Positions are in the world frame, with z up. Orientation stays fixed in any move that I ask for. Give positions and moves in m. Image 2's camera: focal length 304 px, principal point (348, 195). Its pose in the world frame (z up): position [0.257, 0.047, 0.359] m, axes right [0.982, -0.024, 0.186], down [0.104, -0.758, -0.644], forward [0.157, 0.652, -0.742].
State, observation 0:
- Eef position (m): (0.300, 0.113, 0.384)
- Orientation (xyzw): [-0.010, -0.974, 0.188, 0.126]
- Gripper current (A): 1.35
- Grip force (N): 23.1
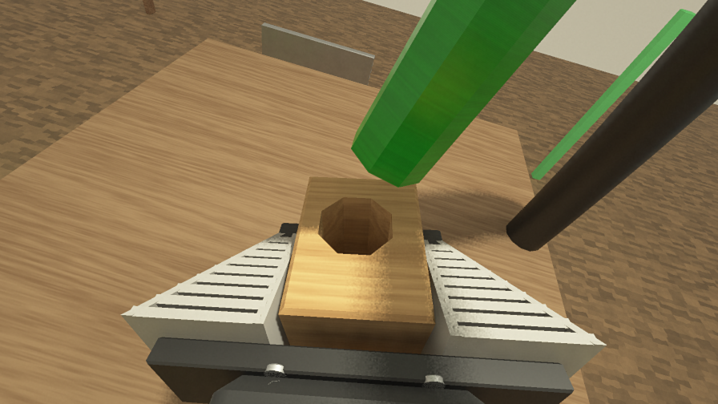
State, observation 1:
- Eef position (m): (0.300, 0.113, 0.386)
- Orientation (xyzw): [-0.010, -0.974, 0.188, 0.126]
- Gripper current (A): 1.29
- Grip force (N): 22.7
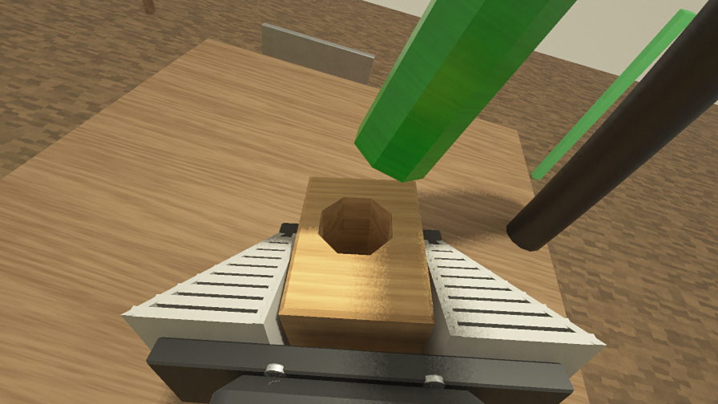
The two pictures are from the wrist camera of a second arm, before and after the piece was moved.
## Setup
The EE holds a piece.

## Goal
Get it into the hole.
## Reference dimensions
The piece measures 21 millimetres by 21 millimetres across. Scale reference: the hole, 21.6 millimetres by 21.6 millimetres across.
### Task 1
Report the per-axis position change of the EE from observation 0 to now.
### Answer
(0.000, 0.000, 0.002)
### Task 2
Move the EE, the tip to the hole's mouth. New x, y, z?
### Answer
(0.294, 0.102, 0.366)
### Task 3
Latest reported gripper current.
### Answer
1.29 A
